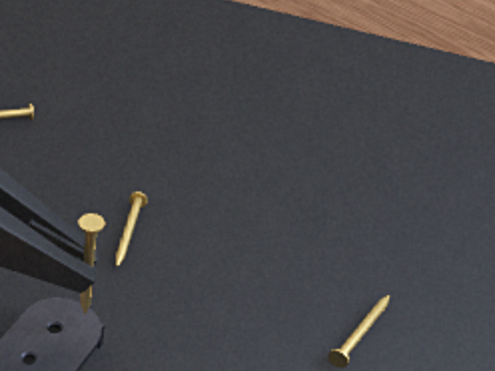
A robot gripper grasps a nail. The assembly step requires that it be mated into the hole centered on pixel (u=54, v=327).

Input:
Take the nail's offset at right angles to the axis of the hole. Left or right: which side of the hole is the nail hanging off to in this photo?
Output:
right
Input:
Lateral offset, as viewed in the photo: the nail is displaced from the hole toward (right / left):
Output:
Right
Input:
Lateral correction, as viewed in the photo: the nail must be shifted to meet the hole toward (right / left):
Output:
Left
